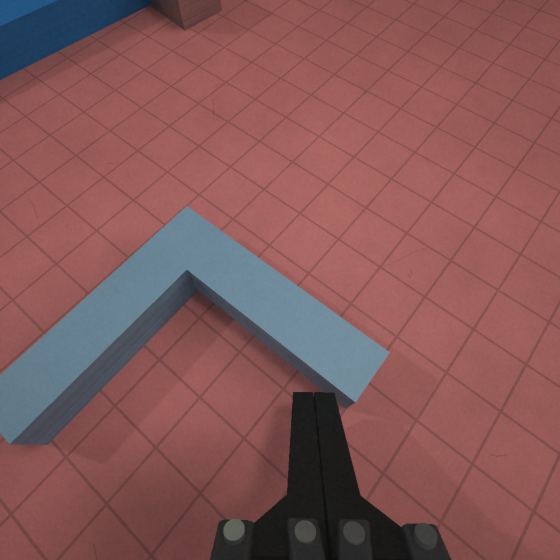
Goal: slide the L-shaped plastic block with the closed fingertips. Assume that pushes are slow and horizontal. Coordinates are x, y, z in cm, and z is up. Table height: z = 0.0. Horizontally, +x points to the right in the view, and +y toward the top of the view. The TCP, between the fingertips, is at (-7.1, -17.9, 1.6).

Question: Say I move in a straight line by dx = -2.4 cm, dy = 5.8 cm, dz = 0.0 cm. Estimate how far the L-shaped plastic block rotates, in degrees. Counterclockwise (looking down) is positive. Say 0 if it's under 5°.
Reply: 29

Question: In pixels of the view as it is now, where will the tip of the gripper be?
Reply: (248, 265)

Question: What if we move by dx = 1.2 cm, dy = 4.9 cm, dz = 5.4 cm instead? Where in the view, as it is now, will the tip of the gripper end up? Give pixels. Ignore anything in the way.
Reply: (364, 201)

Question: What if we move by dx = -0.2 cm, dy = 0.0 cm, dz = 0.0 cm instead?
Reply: (307, 414)

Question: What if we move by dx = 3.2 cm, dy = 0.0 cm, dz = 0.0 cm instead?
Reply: (407, 414)

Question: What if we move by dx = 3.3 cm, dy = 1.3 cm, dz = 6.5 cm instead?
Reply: (503, 317)
